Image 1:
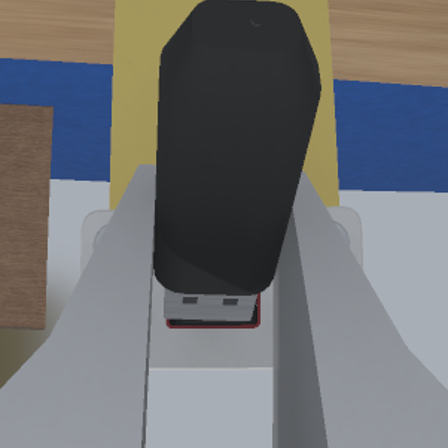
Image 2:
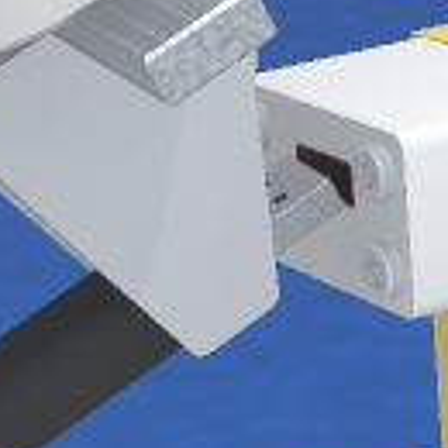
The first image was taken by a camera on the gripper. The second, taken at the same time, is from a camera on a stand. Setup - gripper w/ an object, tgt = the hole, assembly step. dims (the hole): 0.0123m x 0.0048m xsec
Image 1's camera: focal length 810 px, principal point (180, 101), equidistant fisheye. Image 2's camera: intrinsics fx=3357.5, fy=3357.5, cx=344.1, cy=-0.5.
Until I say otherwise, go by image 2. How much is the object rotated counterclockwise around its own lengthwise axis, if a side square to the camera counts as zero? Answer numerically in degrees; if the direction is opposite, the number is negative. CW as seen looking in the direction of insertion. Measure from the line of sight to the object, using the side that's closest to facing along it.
-27

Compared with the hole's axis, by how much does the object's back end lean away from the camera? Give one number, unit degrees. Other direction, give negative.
+14

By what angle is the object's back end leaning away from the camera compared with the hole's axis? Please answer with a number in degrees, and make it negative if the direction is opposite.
+14

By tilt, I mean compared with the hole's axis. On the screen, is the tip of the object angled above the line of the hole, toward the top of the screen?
Yes

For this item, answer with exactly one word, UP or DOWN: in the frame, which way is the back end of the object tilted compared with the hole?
DOWN

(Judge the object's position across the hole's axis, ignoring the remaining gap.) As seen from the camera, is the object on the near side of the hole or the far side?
near

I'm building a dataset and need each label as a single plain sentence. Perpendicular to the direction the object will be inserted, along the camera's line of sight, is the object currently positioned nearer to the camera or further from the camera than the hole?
It is positioned nearer to the camera.
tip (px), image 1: (207, 306)
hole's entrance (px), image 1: (213, 308)
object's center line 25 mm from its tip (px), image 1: (222, 201)
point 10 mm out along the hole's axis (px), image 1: (210, 304)
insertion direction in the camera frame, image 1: [0.07, 0.30, 0.95]
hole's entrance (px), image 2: (324, 175)
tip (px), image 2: (317, 180)
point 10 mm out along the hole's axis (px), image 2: (252, 192)
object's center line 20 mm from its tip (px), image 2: (182, 276)
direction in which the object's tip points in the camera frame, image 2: [0.79, -0.55, 0.26]
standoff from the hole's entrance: 1.5 mm
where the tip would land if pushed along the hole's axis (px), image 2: (328, 177)
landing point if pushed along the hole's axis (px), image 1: (207, 307)

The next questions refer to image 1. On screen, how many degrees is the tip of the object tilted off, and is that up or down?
25°, down

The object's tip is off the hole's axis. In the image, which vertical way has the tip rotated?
Down
